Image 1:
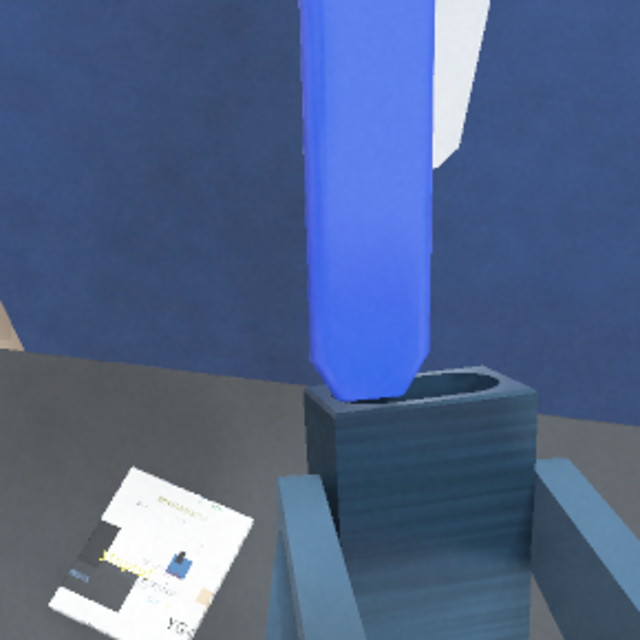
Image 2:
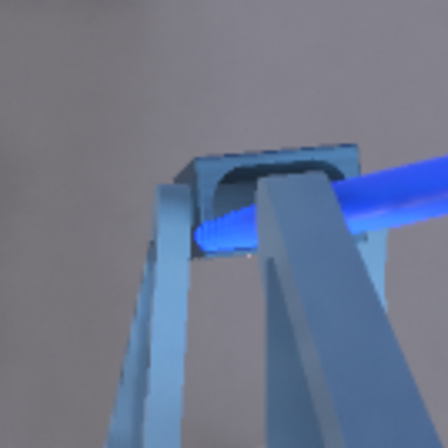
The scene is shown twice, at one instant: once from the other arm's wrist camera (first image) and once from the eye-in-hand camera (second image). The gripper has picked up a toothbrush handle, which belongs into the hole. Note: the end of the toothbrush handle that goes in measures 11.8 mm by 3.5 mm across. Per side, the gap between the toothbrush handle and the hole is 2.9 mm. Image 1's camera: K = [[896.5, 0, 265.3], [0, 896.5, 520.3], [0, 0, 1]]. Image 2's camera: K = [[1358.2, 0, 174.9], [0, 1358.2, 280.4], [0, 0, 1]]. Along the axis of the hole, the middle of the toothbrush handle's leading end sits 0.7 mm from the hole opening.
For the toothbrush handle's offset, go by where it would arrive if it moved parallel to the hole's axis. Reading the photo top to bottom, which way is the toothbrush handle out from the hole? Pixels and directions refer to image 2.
Toward the bottom
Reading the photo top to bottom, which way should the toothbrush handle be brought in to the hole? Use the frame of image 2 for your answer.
Toward the top
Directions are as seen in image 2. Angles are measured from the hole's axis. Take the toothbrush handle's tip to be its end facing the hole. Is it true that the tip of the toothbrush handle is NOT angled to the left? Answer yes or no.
no
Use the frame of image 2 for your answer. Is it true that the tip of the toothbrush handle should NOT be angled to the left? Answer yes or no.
yes
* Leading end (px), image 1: (370, 395)
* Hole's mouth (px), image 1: (415, 387)
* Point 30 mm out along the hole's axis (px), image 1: (411, 65)
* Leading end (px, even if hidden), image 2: (238, 234)
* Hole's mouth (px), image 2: (282, 199)
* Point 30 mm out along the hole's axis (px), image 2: (326, 182)
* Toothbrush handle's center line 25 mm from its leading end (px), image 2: (272, 225)
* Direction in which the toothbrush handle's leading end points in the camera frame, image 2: [-0.10, 0.00, 0.99]
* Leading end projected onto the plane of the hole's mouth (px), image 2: (237, 234)
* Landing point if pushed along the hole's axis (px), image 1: (370, 403)
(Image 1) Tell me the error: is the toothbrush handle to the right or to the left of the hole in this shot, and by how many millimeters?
To the left, 4.5 millimeters
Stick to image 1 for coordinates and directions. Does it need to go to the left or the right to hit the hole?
right
